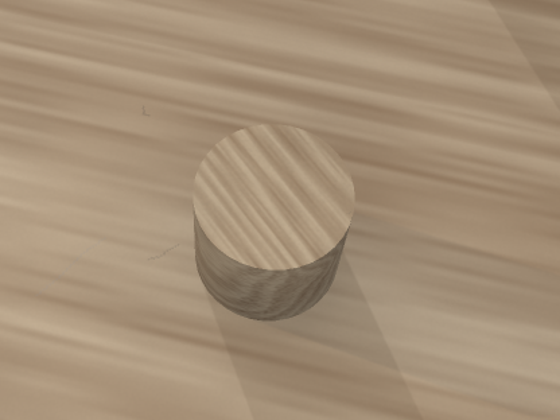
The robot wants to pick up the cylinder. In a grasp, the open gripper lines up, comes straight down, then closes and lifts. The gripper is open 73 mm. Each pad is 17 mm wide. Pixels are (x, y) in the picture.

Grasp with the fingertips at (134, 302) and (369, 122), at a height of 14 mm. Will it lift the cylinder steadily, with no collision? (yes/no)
yes
